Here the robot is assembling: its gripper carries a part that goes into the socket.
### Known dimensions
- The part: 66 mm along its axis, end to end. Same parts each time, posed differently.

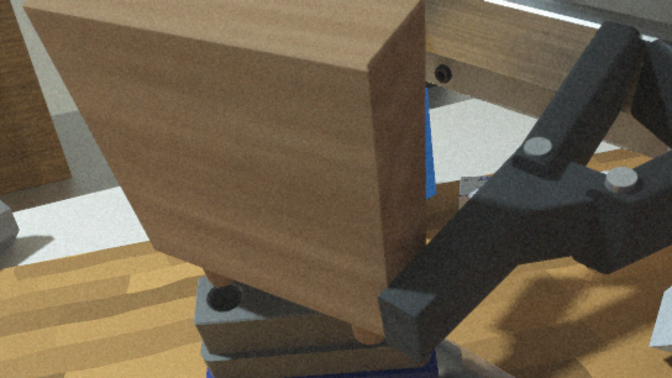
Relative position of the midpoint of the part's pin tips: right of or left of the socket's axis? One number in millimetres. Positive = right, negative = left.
-3.9
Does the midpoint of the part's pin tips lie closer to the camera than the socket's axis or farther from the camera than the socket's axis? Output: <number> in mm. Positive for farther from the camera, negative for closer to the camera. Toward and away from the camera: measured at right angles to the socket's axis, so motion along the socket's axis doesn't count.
-6.0

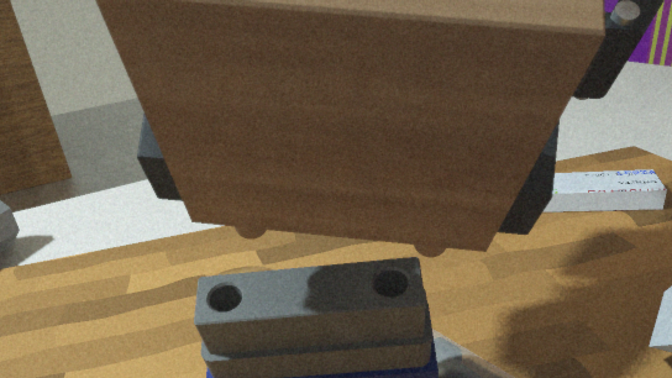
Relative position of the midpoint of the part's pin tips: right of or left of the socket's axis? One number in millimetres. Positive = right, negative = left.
9.5
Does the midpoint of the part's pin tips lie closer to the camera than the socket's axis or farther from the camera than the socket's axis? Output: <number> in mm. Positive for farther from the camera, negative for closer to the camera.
3.5

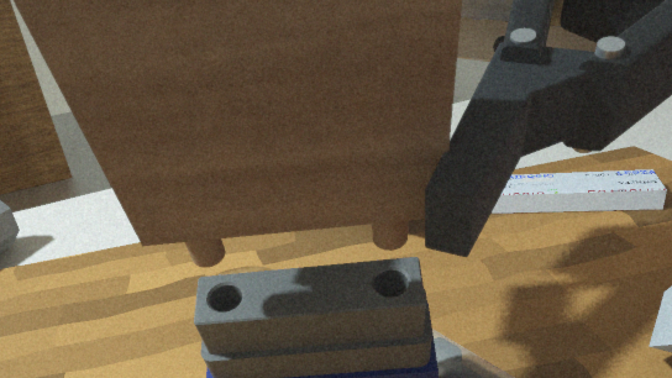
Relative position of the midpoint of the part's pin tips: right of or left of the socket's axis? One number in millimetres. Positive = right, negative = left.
0.0
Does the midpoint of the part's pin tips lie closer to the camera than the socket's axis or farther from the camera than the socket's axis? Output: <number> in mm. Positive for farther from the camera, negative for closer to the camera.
0.2

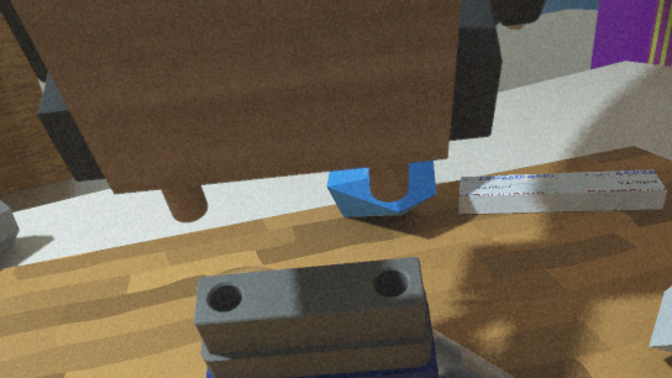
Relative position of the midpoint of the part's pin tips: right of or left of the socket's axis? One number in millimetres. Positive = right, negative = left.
0.0
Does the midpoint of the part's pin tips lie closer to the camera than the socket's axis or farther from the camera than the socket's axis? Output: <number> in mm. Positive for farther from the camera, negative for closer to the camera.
0.0

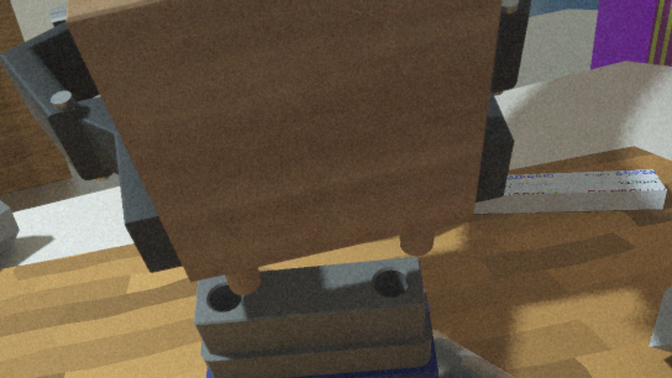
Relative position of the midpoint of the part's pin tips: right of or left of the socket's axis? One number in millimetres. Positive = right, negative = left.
6.5

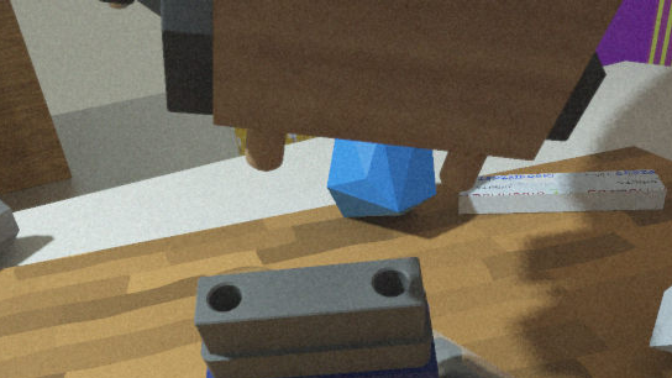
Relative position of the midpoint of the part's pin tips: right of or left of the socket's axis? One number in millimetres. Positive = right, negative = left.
15.3
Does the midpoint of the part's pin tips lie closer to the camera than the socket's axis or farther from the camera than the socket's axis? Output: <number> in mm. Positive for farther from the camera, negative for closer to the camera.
6.2

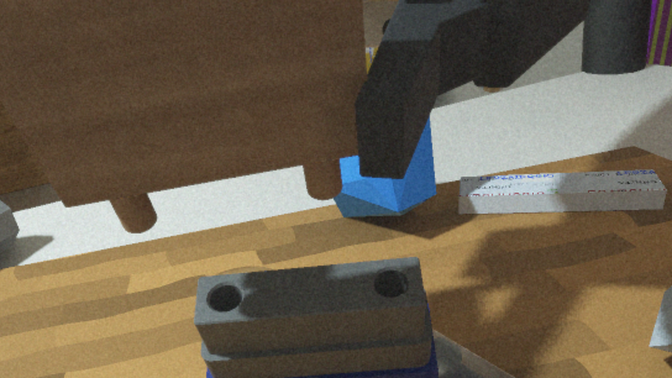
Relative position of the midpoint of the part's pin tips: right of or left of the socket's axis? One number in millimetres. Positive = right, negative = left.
-11.3
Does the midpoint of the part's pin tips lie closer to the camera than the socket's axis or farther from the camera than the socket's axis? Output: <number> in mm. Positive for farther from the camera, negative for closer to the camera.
8.0

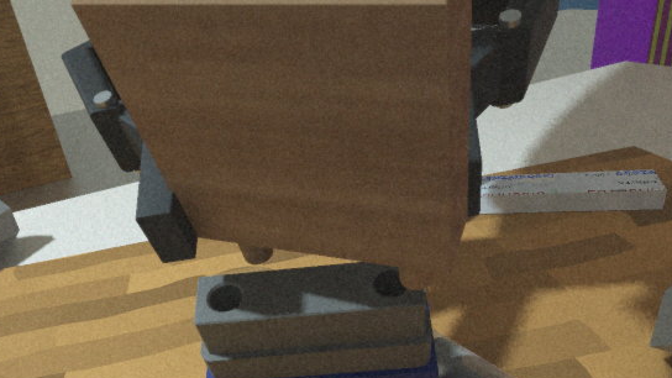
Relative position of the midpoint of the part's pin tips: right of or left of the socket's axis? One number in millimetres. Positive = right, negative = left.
7.3
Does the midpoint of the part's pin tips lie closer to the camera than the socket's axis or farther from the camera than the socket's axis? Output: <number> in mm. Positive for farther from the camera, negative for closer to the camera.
3.1
